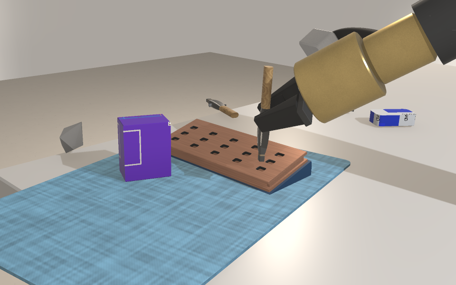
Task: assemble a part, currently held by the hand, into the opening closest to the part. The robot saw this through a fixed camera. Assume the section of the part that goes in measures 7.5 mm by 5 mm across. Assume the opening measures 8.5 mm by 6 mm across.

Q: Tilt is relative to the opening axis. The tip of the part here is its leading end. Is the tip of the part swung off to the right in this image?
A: No.
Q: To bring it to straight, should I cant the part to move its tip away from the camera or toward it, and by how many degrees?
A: Tip away from the camera, 14°
